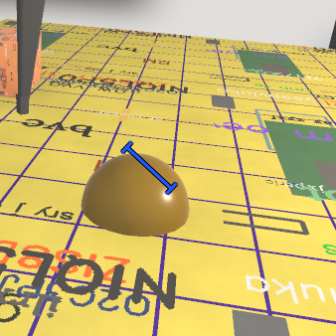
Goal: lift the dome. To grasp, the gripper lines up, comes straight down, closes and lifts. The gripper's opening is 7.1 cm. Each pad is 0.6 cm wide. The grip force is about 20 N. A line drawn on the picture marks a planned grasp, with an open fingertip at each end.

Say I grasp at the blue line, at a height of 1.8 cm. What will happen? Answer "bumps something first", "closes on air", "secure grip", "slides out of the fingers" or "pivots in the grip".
bumps something first
